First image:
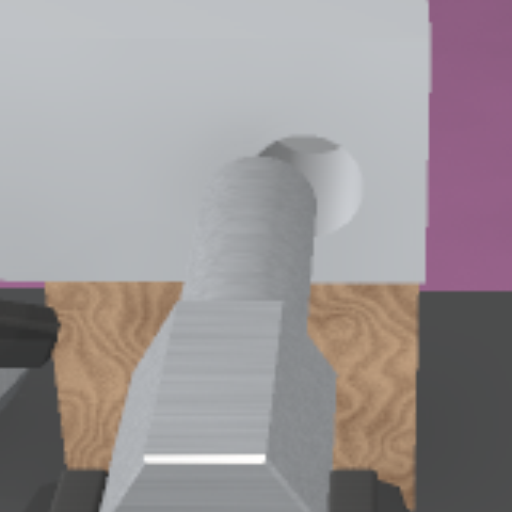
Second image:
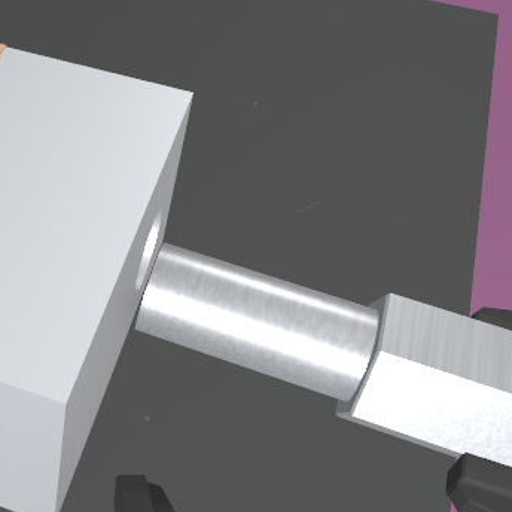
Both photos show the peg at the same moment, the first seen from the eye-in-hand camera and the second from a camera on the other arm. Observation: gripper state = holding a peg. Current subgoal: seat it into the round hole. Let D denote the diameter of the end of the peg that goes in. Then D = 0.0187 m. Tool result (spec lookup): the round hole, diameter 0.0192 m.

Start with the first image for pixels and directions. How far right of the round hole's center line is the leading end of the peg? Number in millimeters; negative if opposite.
-7
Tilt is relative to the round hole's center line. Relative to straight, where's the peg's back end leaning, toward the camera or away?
It's leaning away from the camera.
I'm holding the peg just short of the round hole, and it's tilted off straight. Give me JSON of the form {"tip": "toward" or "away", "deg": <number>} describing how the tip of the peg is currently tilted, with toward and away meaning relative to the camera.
{"tip": "toward", "deg": 2}
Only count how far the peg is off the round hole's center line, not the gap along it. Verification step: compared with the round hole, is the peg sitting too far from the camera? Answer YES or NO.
YES
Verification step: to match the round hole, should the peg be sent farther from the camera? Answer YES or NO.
NO
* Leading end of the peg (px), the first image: [259, 205]
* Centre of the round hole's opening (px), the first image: [305, 187]
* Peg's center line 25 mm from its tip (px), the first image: [246, 296]
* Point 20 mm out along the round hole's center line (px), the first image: [298, 252]
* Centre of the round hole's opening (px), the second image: [148, 250]
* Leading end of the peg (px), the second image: [149, 286]
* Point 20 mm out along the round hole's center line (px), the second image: [244, 278]
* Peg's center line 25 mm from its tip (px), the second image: [271, 326]
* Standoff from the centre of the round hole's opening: 3 mm
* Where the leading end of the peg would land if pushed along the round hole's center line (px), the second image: [137, 282]
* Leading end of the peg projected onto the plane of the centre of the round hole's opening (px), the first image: [260, 197]
